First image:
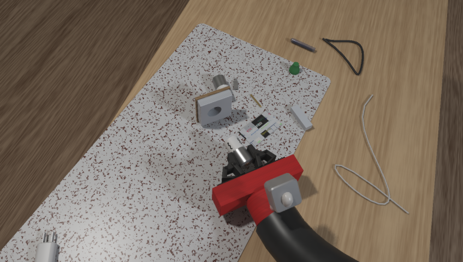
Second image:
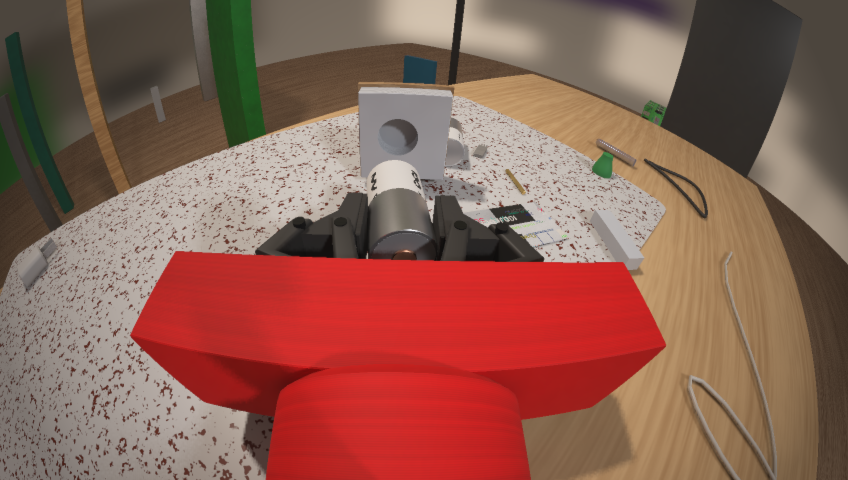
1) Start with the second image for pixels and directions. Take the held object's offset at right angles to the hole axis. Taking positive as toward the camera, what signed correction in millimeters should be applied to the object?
-5.2 mm

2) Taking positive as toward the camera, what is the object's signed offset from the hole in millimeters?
+5.2 mm

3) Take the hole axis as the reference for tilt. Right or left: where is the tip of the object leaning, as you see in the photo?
left
